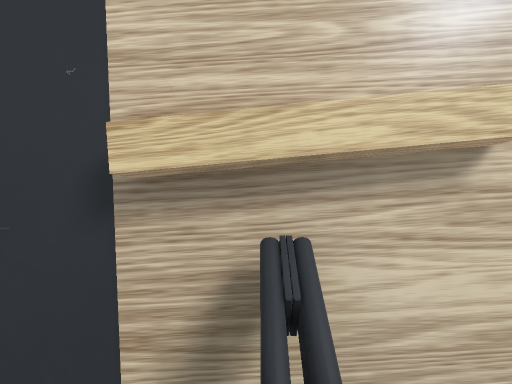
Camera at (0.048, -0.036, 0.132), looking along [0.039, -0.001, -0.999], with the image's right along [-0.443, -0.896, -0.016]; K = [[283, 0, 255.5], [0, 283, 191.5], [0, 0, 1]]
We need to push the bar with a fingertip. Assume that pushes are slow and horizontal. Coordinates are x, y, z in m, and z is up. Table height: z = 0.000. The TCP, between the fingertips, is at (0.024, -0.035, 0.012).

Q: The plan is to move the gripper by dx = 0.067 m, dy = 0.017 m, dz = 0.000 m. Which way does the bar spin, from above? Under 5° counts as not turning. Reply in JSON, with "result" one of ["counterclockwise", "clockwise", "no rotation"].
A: {"result": "clockwise"}
